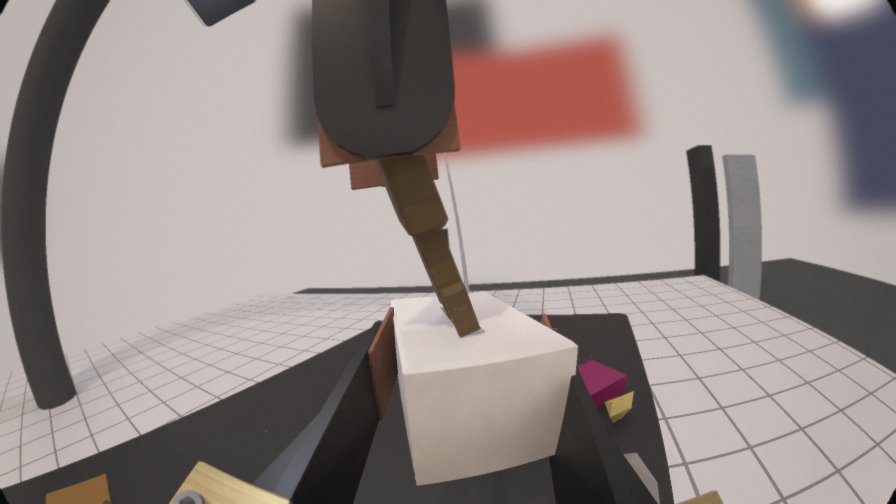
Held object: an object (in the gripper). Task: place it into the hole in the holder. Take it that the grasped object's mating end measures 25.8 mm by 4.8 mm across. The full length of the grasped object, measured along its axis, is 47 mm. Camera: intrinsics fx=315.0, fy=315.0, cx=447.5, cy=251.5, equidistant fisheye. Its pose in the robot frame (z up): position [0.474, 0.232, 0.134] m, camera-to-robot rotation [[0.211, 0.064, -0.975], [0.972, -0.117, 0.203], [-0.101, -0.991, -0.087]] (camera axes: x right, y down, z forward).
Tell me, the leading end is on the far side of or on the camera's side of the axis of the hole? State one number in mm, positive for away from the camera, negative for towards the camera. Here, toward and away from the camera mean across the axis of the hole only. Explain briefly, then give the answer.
Leading end at (457, 313), hole at (459, 318)
Gap along the axis ≈ 2.4 mm
Pushed straight in, it lands at (457, 322)
Its miss has a component of 4.2 px towards the camera
Scale that way ≈ 1.16 px/mm
Offset = 4.2 / 1.16 = 3.6 mm
So: -3.6
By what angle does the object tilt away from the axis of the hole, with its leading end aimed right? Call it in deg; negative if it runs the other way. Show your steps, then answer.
Leading end at (457, 313)
30 mm back along its center line: (409, 196)
If it were straight, that would be at (451, 187)
The difference has a component of 40.7 px left
At about 4.42 px/mm, that's 40.7 / 4.42 = 9.2 mm
Its rear end leans asin(9.2 / 30) = 18° that way, so its leading end points right
So: +18
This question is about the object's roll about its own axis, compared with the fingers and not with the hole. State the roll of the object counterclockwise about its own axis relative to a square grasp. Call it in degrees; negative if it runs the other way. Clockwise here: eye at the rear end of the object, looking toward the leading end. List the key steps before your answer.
Across its leading end, its midline runs from (448, 317) to (466, 308)
Square in the fingers, that would run from (448, 317) to (466, 309)
So it's rolled about 2° counterclockwise
So: +2
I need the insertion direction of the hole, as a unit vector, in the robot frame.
[0.00, -0.06, -1.00]
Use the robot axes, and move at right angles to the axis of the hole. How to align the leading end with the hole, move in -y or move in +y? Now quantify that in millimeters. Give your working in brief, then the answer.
Move right ≈ 0.6 mm, along [0.23, 0.97, -0.06]
Move away from the camera ≈ 3.6 mm, along [-0.97, 0.23, -0.01]
y: 0.6 × 0.97 + 3.6 × 0.23 = 1.4 mm
So: +y, 1.4 mm
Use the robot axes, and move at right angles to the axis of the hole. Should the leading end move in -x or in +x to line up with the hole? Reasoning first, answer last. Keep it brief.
Move right ≈ 0.6 mm, along [0.23, 0.97, -0.06]
Move away from the camera ≈ 3.6 mm, along [-0.97, 0.23, -0.01]
x: 0.6 × 0.23 + 3.6 × -0.97 = -3.4 mm
So: -x
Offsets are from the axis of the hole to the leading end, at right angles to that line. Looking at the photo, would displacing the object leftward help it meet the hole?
No
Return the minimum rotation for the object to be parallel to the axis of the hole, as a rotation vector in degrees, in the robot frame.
[-20, -7, 0]
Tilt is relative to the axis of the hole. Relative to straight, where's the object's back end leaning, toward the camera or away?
It's leaning toward the camera.
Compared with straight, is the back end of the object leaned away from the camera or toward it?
Toward the camera
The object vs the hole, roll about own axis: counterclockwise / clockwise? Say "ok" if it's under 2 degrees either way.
ok
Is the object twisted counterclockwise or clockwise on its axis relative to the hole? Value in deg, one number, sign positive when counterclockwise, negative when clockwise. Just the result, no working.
-1
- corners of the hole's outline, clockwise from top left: (439, 307), (457, 305), (487, 332), (462, 336)
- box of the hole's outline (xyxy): [439, 305, 487, 336]
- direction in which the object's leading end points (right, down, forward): [0.35, 0.90, 0.26]
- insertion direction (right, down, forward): [0.04, 1.00, 0.08]
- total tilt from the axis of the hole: 22 degrees
